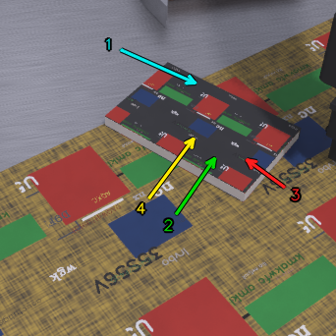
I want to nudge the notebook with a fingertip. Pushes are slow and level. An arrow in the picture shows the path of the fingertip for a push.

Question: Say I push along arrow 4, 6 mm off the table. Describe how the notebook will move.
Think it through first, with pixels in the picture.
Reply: The push goes from (149, 197) to (193, 139).
In the picture, it goes mostly up.
The center of mass is at (202, 126).
The push's line passes through the center of mass.
Pushing up, through the center of mass, slides it with almost no turn.
Answer: It slides along with almost no turn.
